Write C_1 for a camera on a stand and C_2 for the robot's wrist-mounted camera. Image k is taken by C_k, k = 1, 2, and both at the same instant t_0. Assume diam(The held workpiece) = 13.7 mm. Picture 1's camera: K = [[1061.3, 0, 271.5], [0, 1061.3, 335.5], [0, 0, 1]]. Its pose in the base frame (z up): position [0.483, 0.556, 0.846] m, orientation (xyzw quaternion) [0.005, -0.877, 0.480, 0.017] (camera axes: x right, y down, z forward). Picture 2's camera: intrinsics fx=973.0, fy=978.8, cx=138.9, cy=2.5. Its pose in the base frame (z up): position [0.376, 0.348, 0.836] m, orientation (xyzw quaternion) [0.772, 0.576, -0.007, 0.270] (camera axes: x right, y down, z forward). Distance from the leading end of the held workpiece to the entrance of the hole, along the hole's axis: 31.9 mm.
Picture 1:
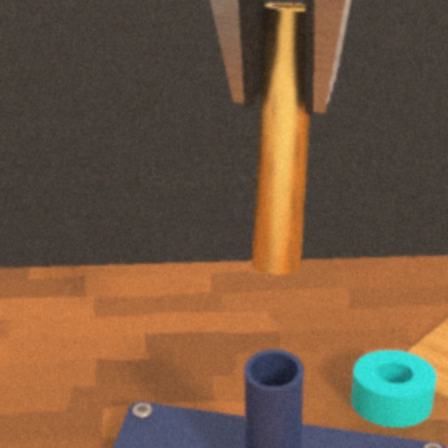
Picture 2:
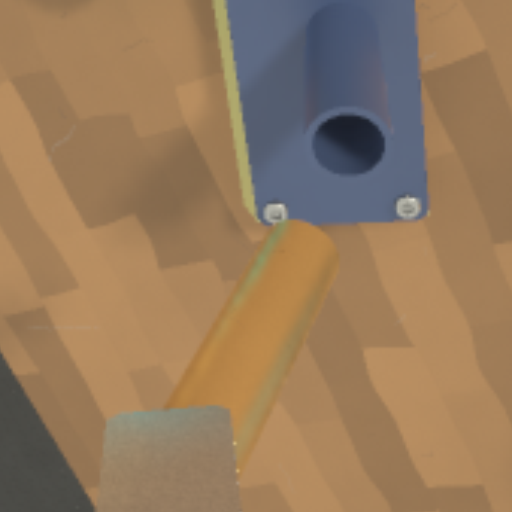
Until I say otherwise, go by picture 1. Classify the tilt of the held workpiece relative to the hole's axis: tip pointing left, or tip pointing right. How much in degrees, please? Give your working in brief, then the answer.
Tip at [276, 266]
50 mm back along its center line: [286, 88]
If it were straight, that would be at [277, 109]
The difference has a component of 8.7 px right
At about 3.88 px/mm, that's 8.7 / 3.88 = 2.2 mm
Its tail end leans asin(2.2 / 50) = 3° that way, so its tip points left
Final answer: left, 3°
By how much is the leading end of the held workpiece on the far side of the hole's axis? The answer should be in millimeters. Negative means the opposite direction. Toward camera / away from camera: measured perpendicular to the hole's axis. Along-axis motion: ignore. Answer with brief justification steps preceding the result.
Picture 1: tip at [276, 266], hole at [274, 369]
Picture 2: tip at [301, 252], hole at [348, 145]
Let g be the gap along the axis, d the offset away from picture 1's camera, and s the offset to the right in picture 1
s ≈ 0.4 mm
In picture 1 it looks 29.3 mm out along the axis: 0.72 g + 0.69 d = 29.3
In picture 2 it looks -9.1 mm across the axis (right is positive): -0.98 d - 0.21 s = -9.1
Solving: g = 31.9 mm, d = 9.2 mm
Final answer: +9.2
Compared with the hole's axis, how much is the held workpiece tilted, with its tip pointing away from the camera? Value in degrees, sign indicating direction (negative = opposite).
-18
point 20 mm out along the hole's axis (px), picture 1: [274, 319]
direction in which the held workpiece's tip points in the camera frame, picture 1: [-0.05, 0.91, 0.40]
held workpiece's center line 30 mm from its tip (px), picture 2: [235, 376]
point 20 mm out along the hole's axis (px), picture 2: [352, 203]
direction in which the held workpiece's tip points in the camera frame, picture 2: [0.46, -0.42, 0.78]
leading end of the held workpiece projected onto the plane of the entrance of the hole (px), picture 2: [303, 153]
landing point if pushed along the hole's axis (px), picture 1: [275, 348]
